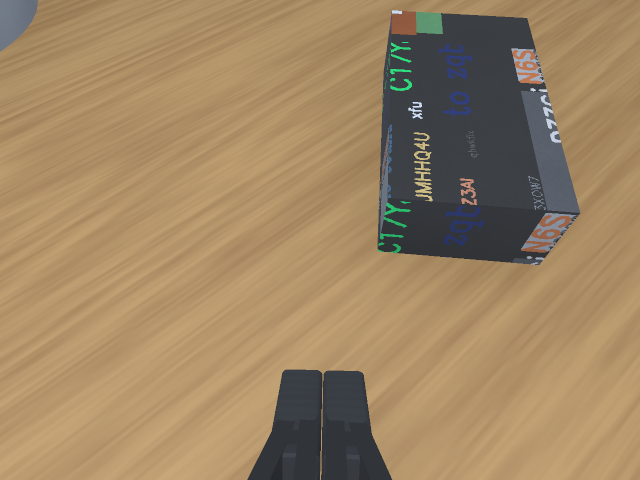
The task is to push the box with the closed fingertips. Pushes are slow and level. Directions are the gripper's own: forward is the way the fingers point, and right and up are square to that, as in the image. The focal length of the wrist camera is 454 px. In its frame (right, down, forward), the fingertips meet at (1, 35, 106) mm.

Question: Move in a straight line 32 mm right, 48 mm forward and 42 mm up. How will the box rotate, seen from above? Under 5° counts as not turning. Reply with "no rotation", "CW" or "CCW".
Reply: no rotation

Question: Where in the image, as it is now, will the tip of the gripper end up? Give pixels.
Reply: (430, 182)

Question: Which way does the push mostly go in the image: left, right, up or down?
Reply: up

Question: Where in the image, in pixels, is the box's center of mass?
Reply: (458, 125)

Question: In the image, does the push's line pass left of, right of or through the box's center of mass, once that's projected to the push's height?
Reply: Through it
